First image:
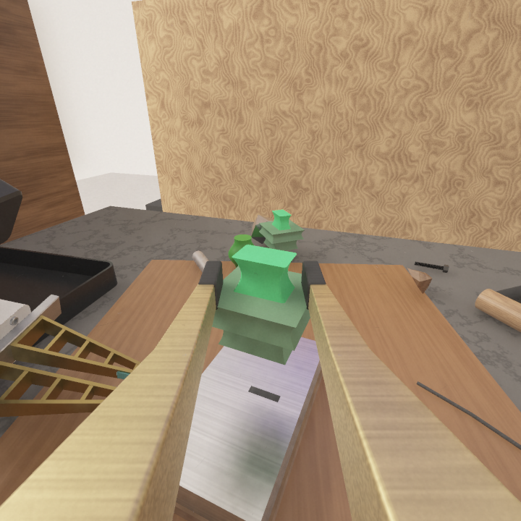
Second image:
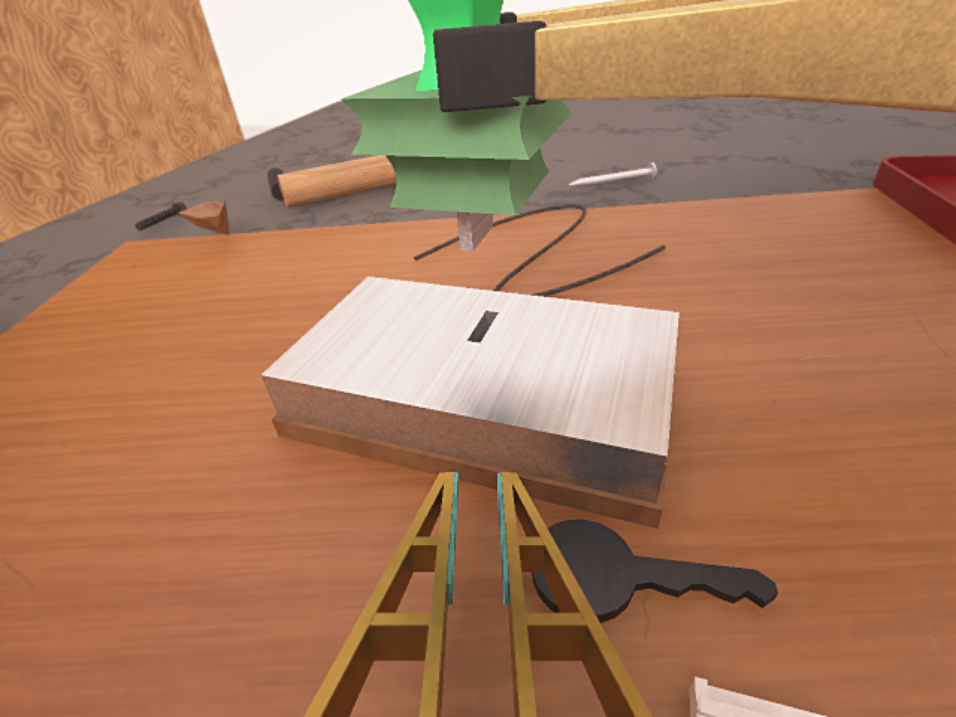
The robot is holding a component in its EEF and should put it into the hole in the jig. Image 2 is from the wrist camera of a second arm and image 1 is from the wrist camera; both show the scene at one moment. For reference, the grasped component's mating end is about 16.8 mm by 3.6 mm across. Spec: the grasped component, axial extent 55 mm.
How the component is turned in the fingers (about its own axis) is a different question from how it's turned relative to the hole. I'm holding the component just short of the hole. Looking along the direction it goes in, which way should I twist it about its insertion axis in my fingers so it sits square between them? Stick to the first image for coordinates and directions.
Counterclockwise

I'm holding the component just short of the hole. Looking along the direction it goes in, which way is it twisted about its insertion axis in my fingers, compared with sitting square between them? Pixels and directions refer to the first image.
Clockwise

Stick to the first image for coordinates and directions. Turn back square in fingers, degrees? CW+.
-23°
